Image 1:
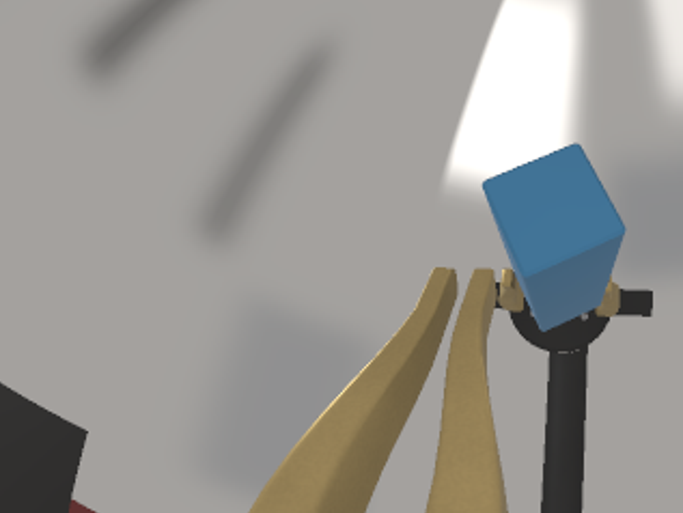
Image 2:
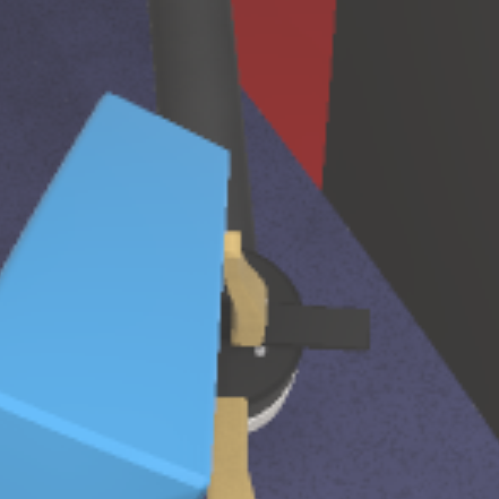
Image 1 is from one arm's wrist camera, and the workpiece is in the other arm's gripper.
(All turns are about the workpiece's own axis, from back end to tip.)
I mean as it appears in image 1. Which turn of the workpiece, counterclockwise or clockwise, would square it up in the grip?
clockwise
